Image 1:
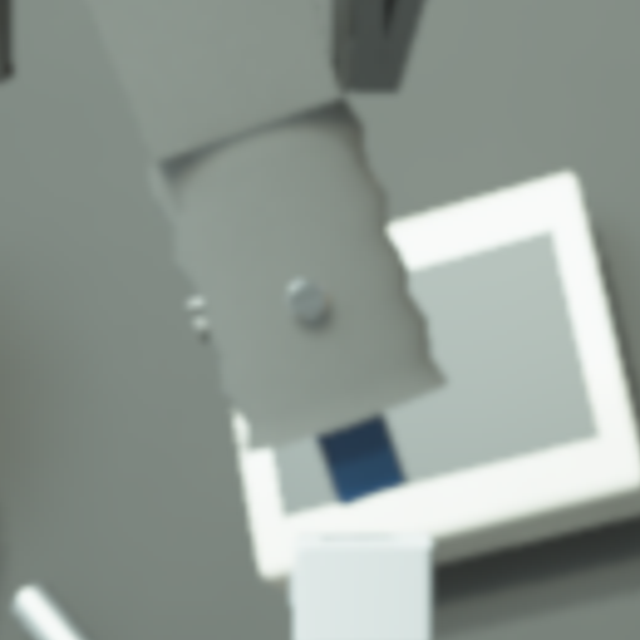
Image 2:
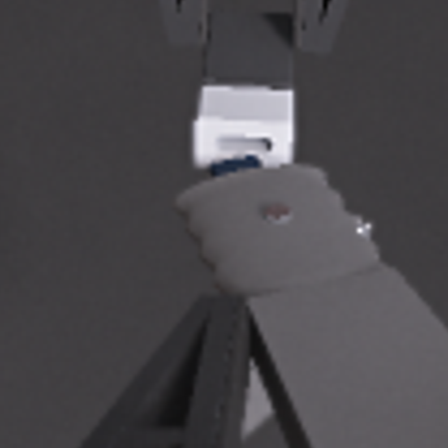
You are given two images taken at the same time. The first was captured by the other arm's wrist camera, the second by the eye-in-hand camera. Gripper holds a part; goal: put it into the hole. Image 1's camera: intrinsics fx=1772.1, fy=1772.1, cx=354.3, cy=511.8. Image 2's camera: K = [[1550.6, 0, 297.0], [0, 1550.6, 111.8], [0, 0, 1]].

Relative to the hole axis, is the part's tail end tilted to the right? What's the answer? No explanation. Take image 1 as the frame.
no
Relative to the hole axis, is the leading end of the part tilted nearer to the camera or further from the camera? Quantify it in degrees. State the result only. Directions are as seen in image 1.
3 degrees further
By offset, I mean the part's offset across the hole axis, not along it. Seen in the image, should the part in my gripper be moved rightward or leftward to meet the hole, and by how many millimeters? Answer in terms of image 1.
Leftward, 0.8 mm
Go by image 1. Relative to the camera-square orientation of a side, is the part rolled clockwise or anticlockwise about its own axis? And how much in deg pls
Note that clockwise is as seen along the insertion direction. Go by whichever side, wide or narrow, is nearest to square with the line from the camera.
Unclear from this view: somewhere between 15 degrees clockwise and 17 degrees anticlockwise. A closer look or another angle would help.
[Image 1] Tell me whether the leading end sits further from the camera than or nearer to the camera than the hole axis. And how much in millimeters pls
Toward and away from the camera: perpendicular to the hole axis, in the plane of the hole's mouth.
0.4 mm further
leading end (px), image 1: x=374, y=496
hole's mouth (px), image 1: x=361, y=539
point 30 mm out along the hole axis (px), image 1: x=355, y=42
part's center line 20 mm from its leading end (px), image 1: x=266, y=188
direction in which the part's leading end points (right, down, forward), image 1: [0.32, 0.92, 0.21]
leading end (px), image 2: x=232, y=162
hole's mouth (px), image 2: x=243, y=144
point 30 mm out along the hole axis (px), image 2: x=230, y=352
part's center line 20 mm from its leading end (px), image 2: x=306, y=283
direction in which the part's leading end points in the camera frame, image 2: [-0.31, -0.43, 0.85]
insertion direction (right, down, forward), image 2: [0.00, -0.47, 0.88]
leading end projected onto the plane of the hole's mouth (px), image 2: x=234, y=148
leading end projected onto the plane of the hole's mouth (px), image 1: x=374, y=537
